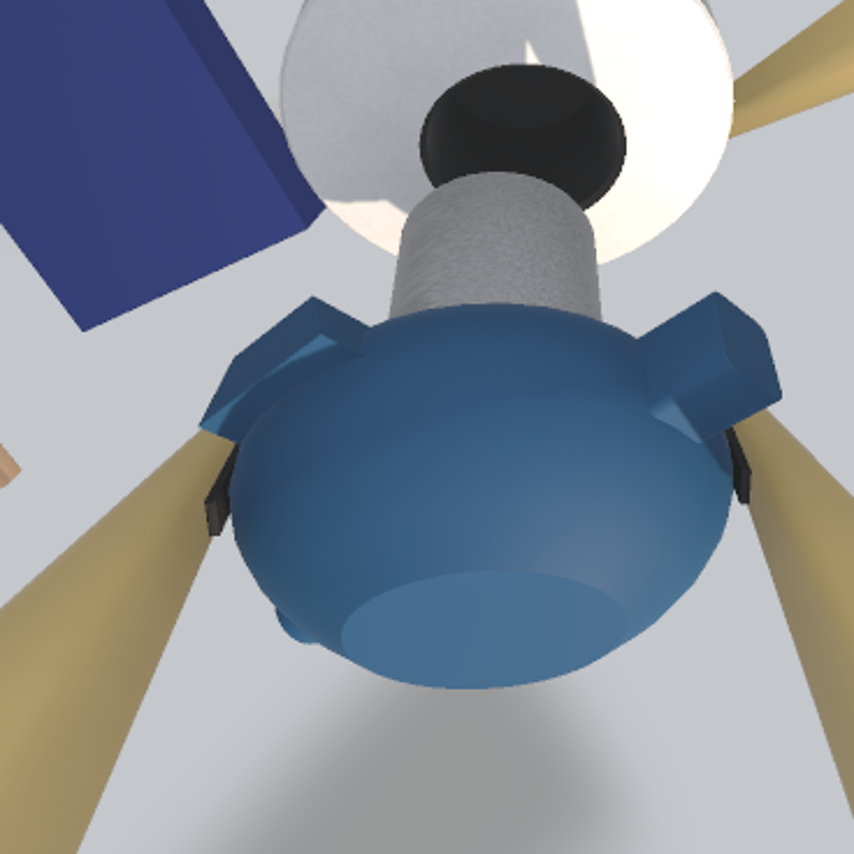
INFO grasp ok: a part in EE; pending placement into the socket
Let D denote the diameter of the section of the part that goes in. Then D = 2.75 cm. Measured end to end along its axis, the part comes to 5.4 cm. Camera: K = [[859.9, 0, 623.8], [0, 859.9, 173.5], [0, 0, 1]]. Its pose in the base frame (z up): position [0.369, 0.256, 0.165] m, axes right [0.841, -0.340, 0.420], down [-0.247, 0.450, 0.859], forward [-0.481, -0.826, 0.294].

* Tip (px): (499, 240)
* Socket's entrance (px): (524, 151)
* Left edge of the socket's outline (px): (426, 151)
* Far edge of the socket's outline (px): (523, 222)
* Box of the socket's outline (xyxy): [426, 70, 619, 222]
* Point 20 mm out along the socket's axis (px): (526, 245)
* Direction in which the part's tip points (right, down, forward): [-0.09, -0.65, 0.76]
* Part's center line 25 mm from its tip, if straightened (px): (496, 382)
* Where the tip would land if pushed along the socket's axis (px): (500, 193)
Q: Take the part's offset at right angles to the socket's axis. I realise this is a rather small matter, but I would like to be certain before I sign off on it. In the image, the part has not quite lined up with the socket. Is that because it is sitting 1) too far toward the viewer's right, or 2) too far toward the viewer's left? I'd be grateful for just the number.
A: 2
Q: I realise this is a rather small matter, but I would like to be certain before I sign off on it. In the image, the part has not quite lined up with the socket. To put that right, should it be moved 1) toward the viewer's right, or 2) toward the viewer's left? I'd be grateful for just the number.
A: 1
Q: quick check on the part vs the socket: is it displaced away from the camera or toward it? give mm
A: away from the camera, 8.1 mm
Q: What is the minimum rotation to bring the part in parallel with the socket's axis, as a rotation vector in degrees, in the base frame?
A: [-1, 1, -1]
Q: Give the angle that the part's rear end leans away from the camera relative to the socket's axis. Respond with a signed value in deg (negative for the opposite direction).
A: 1
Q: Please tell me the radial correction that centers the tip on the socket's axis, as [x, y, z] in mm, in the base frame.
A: [7.4, -0.5, -5.0]
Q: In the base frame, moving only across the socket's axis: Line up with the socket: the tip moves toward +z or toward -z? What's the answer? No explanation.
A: -z
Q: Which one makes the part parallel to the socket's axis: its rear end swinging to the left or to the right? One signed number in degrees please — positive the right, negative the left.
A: 1
